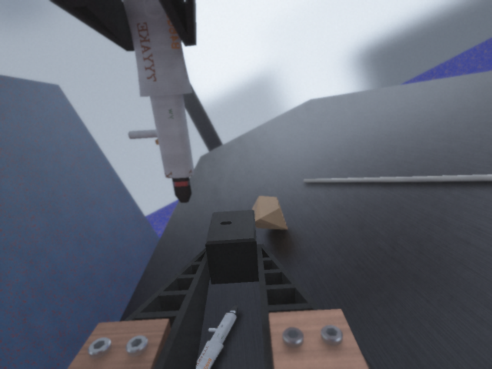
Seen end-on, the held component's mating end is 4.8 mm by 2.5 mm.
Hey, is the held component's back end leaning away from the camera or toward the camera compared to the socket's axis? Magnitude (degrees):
0 degrees

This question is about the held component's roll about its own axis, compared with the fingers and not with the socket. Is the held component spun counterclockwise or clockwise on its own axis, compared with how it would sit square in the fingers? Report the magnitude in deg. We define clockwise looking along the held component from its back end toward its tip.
0 degrees

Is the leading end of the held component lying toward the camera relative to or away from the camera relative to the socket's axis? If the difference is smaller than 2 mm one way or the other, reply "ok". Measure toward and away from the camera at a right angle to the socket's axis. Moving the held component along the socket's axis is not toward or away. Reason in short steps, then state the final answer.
Tip at [184, 201], socket at [226, 223]
Gap along the axis ≈ 27.5 mm
Pushed straight in, it lands at [197, 279]
Its miss has a component of 49.5 px toward the camera
Scale that way ≈ 1.47 px/mm
Offset = 49.5 / 1.47 = 33.7 mm
=> Toward

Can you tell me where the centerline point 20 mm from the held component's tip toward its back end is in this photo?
[172, 132]

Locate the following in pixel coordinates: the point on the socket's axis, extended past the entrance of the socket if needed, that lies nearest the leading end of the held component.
[219, 163]
